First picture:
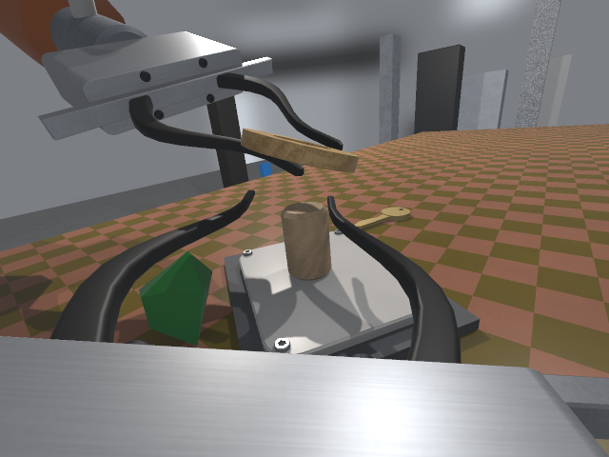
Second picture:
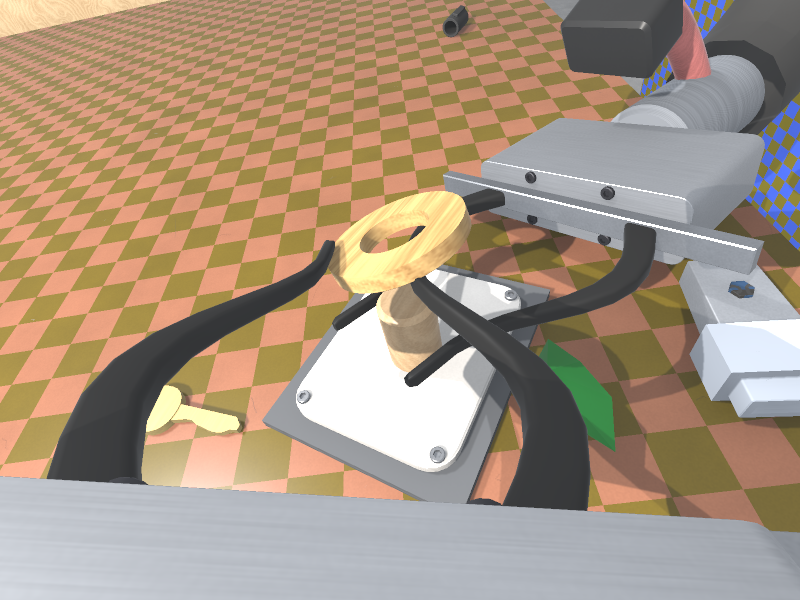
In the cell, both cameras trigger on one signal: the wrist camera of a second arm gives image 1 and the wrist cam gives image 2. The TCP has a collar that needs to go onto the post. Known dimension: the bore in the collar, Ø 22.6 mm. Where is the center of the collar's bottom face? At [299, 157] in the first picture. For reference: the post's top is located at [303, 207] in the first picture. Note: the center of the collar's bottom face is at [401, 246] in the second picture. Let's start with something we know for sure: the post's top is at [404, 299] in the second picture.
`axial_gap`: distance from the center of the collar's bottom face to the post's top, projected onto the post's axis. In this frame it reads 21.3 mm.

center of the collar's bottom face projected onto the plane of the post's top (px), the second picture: [411, 293]
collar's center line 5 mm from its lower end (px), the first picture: [301, 144]
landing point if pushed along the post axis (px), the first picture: [304, 209]
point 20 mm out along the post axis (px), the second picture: [394, 256]
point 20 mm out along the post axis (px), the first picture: [298, 159]
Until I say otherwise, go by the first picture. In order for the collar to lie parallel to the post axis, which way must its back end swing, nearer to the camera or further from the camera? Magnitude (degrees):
nearer, 2°
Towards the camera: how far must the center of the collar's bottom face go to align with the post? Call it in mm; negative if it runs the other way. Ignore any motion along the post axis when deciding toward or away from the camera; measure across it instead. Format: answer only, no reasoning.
-3.4
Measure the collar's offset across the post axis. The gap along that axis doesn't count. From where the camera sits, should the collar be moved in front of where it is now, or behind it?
behind
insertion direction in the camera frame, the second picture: [0.16, 0.66, 0.73]
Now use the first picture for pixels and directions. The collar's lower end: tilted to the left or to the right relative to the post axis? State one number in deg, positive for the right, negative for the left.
-18
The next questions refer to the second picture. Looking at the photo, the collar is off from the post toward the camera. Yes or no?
No
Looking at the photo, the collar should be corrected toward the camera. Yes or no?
Yes
